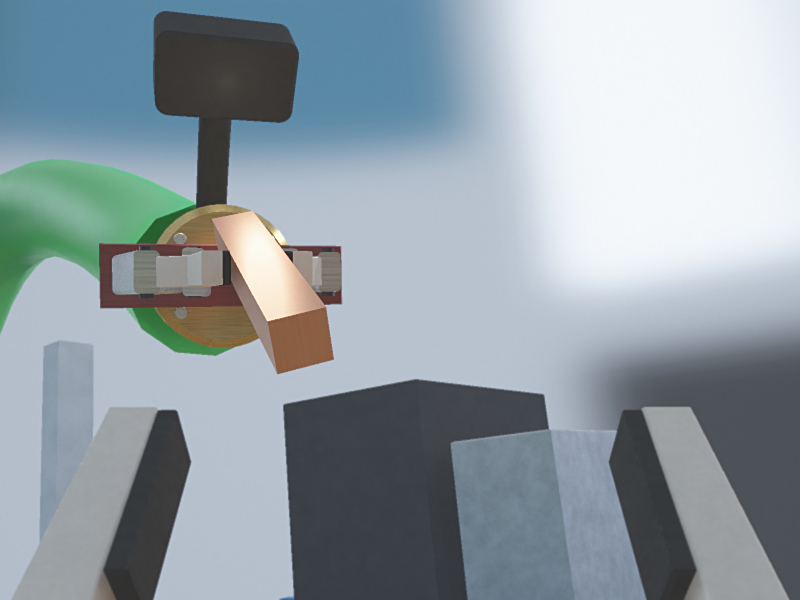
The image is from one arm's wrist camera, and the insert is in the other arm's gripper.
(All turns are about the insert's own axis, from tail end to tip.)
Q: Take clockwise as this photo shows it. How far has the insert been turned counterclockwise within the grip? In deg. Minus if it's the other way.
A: +12
